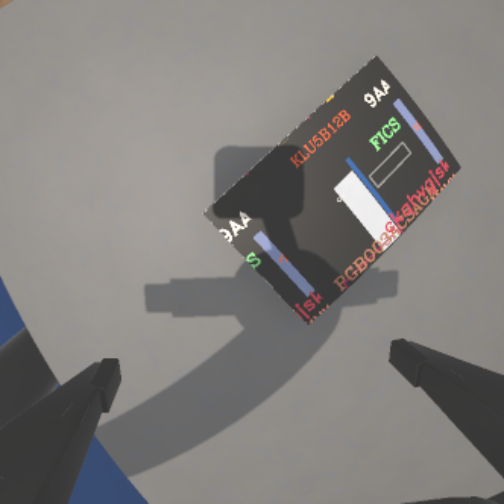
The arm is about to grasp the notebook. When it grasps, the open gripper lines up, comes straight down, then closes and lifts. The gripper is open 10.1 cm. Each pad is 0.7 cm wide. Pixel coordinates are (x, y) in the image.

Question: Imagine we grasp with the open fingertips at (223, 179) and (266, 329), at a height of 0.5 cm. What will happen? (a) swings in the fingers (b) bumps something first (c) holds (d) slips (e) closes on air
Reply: d
